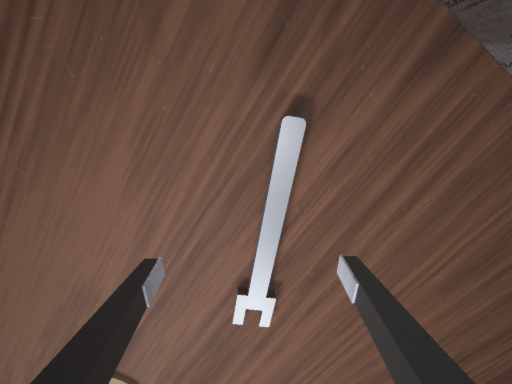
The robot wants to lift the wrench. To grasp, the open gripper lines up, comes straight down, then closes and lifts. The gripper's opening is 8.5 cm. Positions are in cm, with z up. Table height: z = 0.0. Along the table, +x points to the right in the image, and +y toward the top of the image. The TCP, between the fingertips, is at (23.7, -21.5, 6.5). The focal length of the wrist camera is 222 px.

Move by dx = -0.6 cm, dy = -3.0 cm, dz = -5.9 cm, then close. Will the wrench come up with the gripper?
Yes.
